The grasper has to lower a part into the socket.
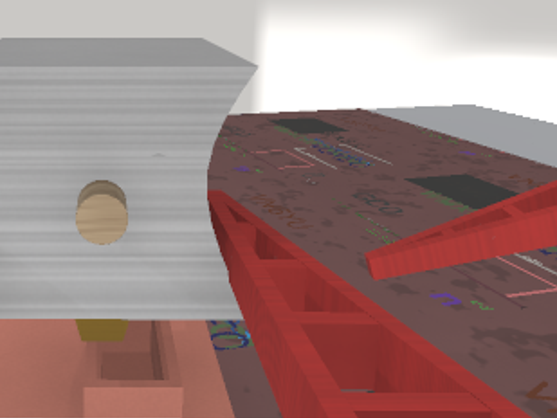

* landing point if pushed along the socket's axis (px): (102, 328)
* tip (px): (102, 312)
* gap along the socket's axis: 3.6 mm
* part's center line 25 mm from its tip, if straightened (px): (102, 203)

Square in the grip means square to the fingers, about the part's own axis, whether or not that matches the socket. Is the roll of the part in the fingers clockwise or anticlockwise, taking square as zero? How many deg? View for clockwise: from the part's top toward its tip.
0.0 deg
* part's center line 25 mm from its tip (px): (102, 203)
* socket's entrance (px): (129, 331)
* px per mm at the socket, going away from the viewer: 2.5
